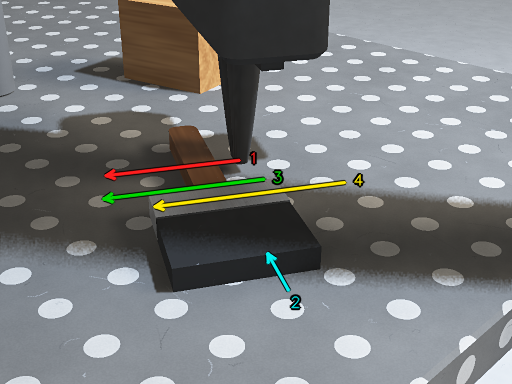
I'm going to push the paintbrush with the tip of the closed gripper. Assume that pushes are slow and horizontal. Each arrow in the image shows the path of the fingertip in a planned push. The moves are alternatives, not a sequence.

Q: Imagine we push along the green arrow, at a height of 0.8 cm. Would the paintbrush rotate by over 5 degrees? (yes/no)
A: yes

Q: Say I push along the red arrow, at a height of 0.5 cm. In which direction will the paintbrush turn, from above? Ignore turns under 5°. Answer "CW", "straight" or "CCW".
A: CCW
